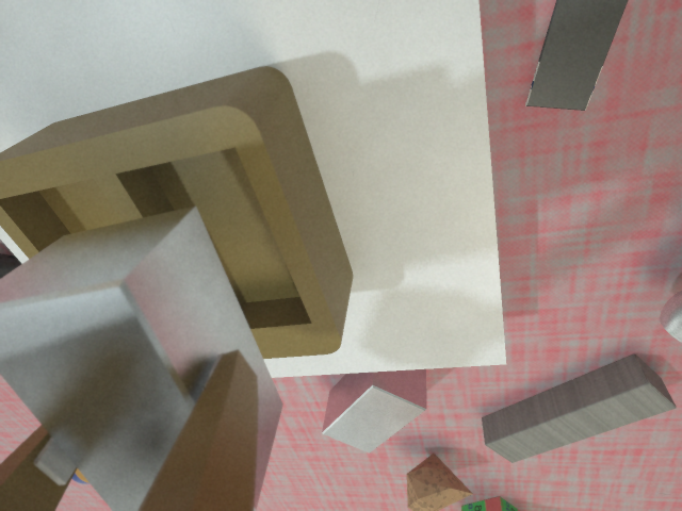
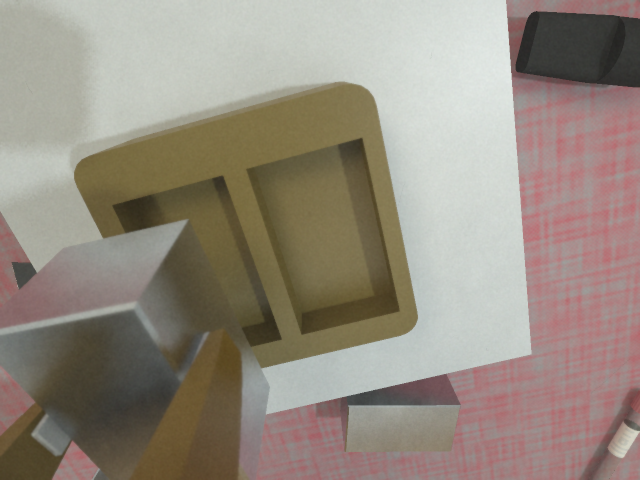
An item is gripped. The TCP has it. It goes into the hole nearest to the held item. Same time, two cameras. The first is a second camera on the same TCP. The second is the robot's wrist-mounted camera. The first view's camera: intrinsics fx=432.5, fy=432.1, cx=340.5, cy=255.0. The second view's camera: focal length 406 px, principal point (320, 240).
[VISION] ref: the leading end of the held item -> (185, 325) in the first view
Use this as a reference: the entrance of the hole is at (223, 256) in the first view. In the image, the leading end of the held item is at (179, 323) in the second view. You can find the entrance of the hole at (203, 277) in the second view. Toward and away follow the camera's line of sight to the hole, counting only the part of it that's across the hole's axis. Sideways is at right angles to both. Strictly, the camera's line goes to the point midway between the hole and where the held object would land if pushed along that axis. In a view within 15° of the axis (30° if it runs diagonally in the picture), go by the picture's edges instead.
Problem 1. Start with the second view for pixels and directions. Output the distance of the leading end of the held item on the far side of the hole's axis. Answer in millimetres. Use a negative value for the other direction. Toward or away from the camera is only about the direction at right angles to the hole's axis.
0
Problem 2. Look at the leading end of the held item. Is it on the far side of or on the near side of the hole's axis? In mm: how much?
0 mm
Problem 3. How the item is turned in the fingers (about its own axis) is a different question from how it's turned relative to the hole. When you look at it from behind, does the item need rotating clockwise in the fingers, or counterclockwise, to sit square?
counterclockwise
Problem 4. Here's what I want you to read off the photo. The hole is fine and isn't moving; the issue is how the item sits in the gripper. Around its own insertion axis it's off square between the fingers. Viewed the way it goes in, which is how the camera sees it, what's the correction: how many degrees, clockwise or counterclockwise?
8 degrees counterclockwise
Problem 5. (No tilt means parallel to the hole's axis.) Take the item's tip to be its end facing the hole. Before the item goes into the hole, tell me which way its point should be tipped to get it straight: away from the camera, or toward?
Away
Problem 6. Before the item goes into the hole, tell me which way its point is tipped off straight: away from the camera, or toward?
Toward
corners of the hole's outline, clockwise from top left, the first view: (115, 173), (235, 147), (311, 323), (215, 332)
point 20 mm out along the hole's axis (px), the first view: (194, 306)
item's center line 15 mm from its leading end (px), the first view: (155, 372)
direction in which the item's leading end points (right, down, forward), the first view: [0.08, -0.48, 0.87]
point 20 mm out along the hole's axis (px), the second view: (186, 312)
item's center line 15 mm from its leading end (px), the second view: (157, 370)
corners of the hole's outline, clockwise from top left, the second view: (111, 205), (223, 175), (282, 339), (187, 362)
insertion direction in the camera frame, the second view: [-0.03, -0.38, 0.92]
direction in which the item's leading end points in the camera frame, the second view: [0.02, -0.52, 0.85]
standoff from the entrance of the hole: 26 mm
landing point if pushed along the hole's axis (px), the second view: (203, 276)
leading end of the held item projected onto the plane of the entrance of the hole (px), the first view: (224, 257)
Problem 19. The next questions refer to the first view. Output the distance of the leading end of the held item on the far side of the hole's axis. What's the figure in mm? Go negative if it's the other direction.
0
